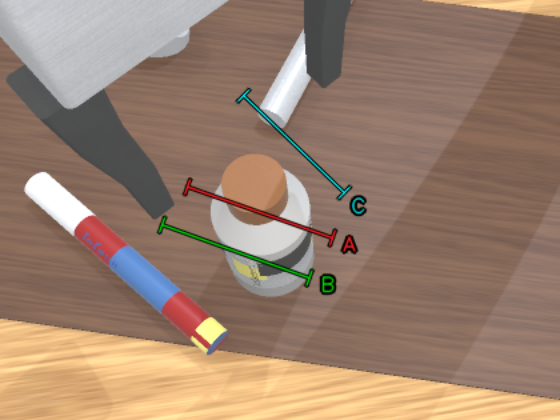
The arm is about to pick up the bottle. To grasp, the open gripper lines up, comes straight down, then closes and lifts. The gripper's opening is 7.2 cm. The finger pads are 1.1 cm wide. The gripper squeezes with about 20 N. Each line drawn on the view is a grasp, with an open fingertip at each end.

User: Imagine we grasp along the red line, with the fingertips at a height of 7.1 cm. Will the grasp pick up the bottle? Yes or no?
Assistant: Yes
